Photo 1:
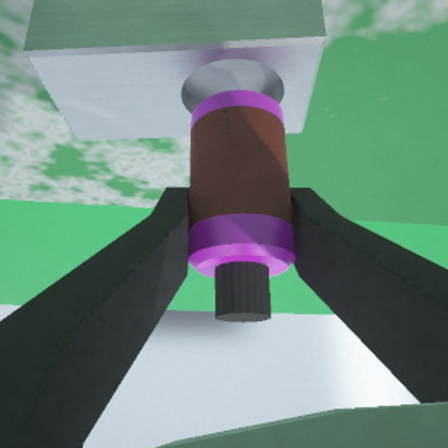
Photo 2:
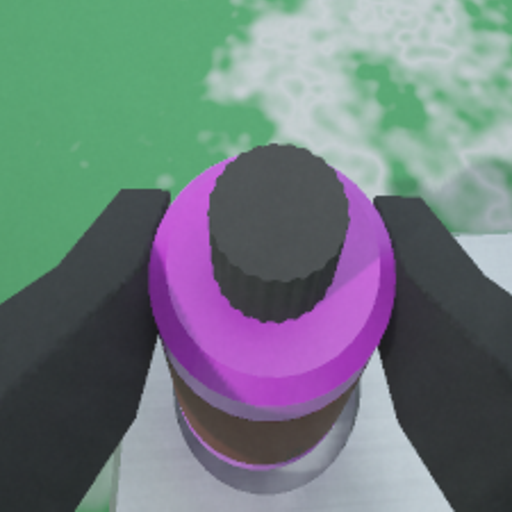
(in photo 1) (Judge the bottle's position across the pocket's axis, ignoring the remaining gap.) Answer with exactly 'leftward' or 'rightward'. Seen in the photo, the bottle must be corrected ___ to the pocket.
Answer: leftward
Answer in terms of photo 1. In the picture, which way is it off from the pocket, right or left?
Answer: right
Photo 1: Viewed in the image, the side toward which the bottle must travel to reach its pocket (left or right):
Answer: Left
